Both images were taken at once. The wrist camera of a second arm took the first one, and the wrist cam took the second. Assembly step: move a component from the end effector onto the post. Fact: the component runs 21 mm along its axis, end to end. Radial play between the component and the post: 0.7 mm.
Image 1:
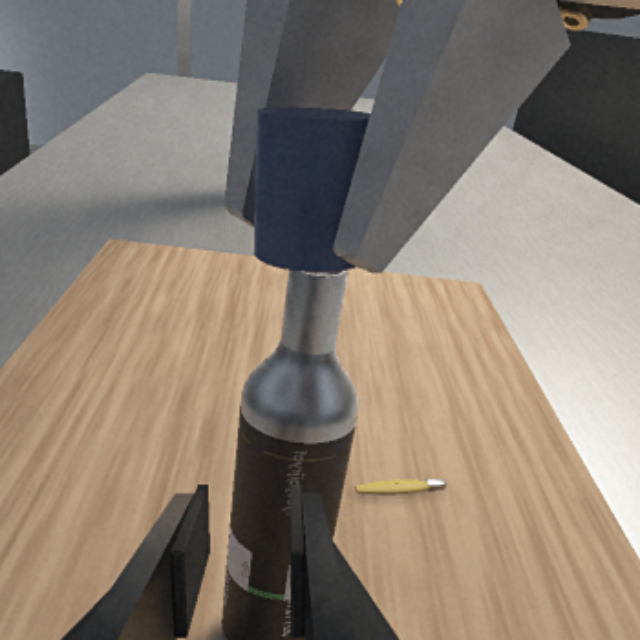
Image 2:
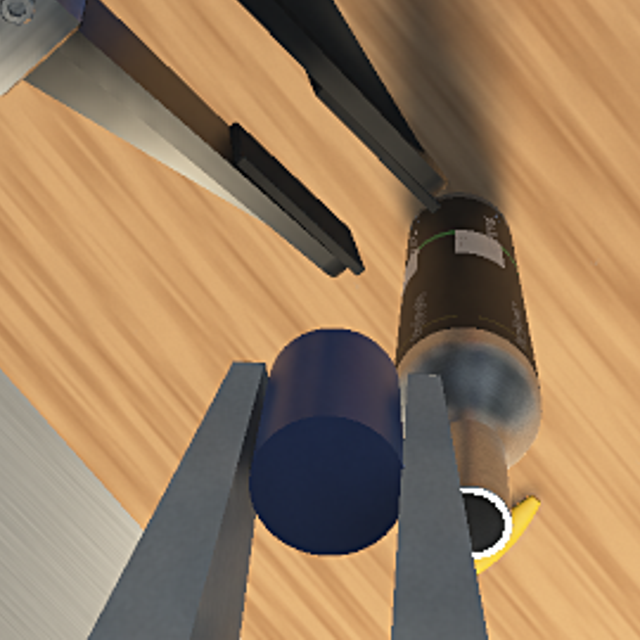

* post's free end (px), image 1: [319, 266]
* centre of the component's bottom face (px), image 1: [309, 256]
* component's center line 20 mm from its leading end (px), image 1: [318, 118]
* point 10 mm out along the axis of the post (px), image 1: [325, 218]
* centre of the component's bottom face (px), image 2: [333, 387]
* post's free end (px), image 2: [470, 523]
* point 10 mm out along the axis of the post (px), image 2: [472, 571]
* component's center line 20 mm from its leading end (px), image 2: [327, 483]
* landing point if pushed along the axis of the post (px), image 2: [344, 340]
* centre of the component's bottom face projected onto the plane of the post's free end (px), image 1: [299, 332]
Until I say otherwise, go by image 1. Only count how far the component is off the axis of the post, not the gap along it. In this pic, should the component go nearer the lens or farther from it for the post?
Farther
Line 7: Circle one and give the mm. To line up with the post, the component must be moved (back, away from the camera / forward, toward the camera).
Back, away from the camera, 35 mm
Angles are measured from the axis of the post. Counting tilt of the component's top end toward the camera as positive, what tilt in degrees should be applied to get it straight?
3°
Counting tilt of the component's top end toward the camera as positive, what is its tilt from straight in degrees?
-3°
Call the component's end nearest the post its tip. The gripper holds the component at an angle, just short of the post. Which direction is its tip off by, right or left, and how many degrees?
Right, 4 degrees
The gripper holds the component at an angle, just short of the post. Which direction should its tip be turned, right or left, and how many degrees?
Left, 4 degrees
